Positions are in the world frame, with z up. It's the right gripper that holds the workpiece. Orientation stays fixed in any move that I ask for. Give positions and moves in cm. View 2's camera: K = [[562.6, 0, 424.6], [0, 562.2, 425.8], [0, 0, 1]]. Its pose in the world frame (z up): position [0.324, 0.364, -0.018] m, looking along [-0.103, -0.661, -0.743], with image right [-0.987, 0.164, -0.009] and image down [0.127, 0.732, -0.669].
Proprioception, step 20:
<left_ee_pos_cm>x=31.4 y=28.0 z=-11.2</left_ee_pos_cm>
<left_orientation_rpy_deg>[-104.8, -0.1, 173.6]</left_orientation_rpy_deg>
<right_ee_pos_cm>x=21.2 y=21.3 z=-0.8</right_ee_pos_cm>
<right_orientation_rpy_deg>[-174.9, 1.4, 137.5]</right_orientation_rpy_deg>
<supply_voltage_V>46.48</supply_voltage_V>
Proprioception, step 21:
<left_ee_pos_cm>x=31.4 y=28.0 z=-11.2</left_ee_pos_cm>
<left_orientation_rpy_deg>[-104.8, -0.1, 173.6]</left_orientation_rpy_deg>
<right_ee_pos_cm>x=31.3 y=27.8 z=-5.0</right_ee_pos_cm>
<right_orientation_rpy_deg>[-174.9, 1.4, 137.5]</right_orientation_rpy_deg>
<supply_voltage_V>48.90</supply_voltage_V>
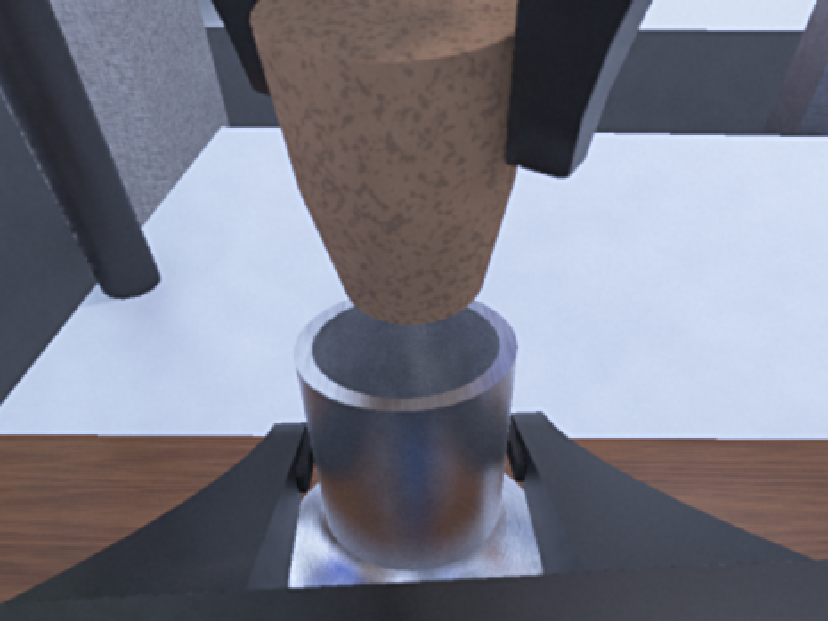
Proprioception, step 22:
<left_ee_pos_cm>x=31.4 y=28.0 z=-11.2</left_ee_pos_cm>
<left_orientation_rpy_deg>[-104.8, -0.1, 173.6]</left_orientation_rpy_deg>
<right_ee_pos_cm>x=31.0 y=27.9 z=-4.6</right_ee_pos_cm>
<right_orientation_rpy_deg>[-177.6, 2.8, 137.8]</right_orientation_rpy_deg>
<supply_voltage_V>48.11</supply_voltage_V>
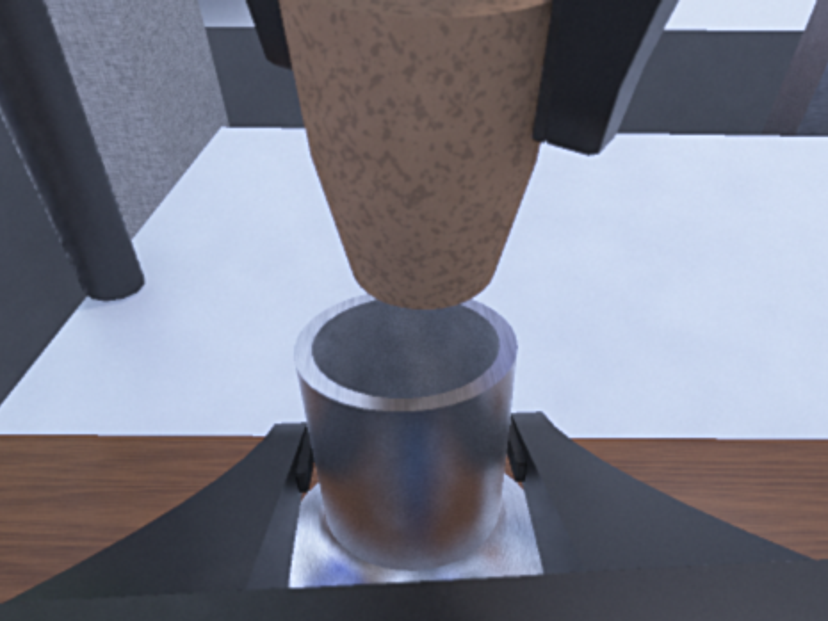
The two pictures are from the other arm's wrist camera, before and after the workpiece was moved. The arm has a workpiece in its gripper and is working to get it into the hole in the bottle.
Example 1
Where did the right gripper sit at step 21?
x=31.3 y=27.8 z=-5.0
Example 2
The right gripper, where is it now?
x=31.0 y=27.9 z=-4.6
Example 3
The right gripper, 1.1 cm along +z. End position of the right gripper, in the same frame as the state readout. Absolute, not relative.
x=31.0 y=27.9 z=-3.5
